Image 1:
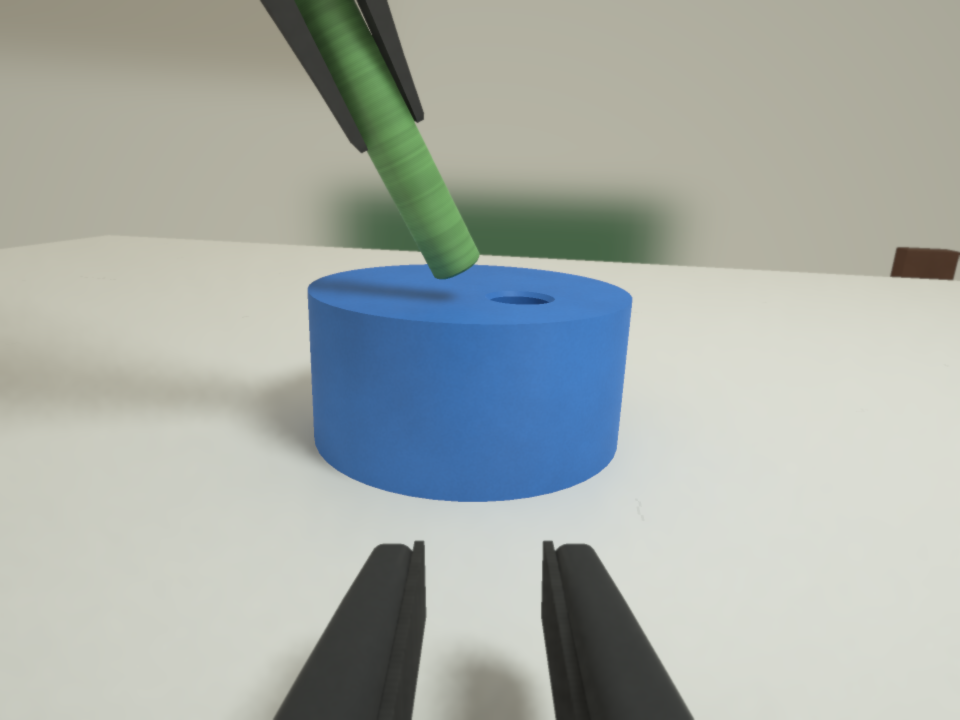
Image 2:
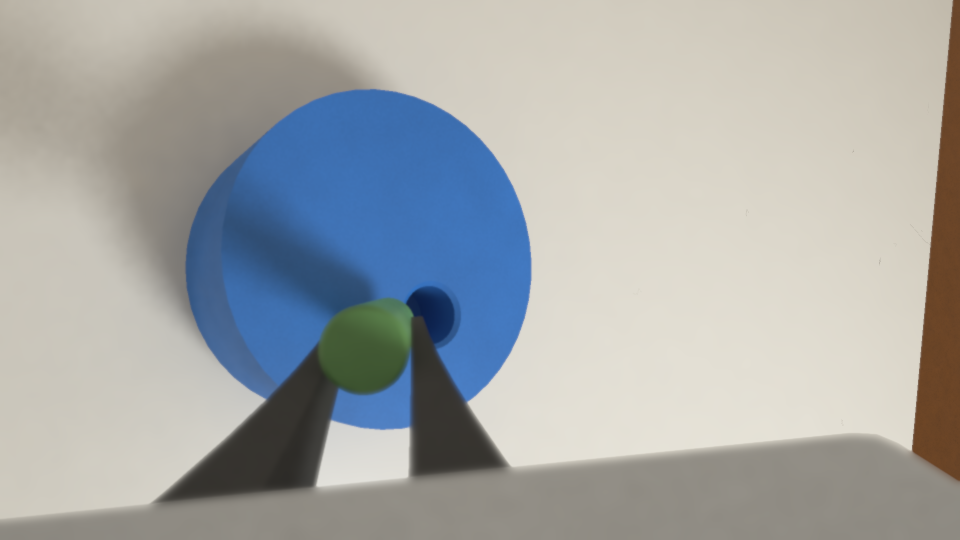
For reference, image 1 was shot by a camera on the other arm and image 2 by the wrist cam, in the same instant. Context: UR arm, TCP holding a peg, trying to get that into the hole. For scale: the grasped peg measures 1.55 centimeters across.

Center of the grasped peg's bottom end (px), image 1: (458, 267)
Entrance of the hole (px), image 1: (519, 297)
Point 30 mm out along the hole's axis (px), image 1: (524, 201)
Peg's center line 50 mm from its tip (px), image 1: (376, 108)
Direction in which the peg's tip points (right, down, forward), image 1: [0.43, 0.80, 0.42]
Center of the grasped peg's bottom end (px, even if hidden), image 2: (388, 323)
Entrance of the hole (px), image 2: (432, 314)
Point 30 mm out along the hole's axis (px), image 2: (483, 312)
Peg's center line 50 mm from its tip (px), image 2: (376, 336)
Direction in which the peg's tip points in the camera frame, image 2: [-0.09, 0.03, 1.00]
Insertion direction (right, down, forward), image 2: [-0.56, 0.08, 0.82]
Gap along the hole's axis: 10.0 mm
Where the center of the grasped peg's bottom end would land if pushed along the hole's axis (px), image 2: (373, 324)
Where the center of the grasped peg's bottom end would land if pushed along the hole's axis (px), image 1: (457, 299)
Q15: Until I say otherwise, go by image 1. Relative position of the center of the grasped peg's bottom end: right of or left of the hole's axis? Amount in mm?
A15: Left, 19.6 mm
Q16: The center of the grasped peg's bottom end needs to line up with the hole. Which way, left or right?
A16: Right
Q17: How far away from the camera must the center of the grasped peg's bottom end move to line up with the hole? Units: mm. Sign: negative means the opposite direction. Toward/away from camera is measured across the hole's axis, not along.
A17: 7.7
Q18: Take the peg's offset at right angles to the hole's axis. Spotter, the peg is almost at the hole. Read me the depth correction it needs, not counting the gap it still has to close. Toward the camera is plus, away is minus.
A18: -7.7 mm
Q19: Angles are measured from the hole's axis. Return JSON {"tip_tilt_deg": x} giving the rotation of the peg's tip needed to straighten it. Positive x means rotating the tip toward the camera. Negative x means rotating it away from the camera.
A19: {"tip_tilt_deg": 11}
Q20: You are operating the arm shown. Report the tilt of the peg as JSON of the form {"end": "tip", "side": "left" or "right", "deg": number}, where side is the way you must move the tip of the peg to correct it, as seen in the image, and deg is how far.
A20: {"end": "tip", "side": "left", "deg": 27}
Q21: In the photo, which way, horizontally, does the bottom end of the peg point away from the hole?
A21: Right
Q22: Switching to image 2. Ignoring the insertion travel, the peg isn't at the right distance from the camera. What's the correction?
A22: Move it farther from the camera.
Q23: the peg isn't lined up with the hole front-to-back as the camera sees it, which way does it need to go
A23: back, away from the camera
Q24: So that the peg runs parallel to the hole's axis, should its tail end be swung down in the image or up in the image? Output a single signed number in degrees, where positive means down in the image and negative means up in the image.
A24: -3
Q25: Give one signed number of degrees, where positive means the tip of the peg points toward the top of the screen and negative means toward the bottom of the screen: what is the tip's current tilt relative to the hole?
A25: 3
